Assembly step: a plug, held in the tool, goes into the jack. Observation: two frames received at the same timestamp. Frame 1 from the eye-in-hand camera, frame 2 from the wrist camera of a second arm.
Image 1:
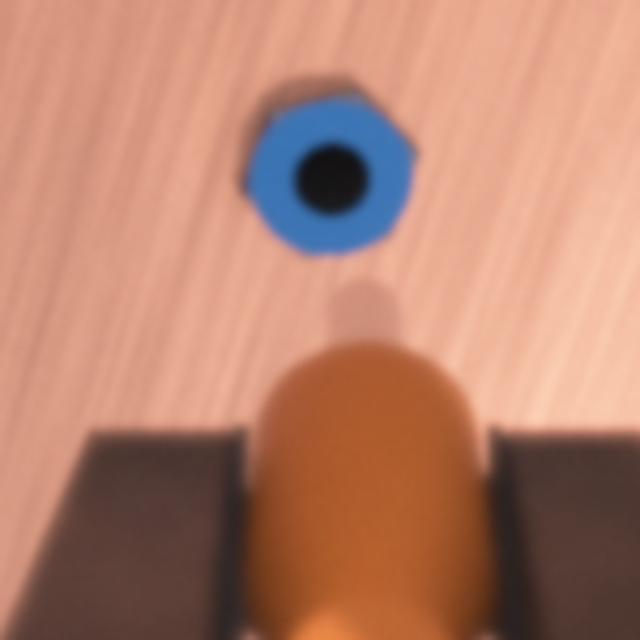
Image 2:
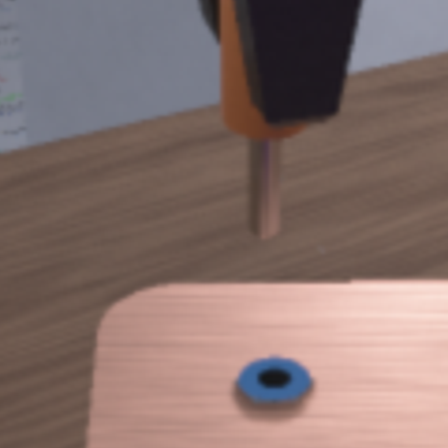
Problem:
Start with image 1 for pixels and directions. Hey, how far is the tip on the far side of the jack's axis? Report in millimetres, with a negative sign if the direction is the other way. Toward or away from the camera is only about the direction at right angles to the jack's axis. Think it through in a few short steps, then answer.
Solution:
Image 1: tip at (363, 310), jack at (331, 179)
Image 2: tip at (264, 231), jack at (274, 378)
Let g be the gap along the axis, d the offset away from image 1's camera, and s the offset to the right in image 1
s ≈ 0.2 mm
In image 1 it looks 7.0 mm out along the axis: 0.32 g + 0.95 d = 7.0
In image 2 it looks 19.3 mm out along the axis: 0.79 g + 0.31 d + 0.53 s = 19.3
Solving: g = 24.7 mm, d = -0.9 mm
=> -0.9

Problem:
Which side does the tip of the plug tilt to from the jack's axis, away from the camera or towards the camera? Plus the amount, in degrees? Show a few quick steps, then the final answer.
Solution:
Tip at (363, 310)
30 mm back along its center line: (369, 556)
If it were straight, that would be at (418, 556)
The difference has a component of 9.8 px towards the camera
At about 20.87 px/mm, that's 9.8 / 20.87 = 0.5 mm
Its rear end leans asin(0.5 / 30) = 1° that way, so its tip points away from the camera
=> away, 1 degree
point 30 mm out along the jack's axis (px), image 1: (372, 366)
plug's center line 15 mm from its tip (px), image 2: (265, 136)
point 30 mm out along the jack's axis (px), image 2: (271, 196)
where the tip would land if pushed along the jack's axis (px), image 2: (267, 380)
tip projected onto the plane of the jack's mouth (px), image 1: (330, 162)

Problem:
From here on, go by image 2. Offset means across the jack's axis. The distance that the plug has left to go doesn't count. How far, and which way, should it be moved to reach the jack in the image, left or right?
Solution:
1.0 mm right

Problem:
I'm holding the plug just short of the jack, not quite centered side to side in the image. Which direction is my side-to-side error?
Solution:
Leftward.
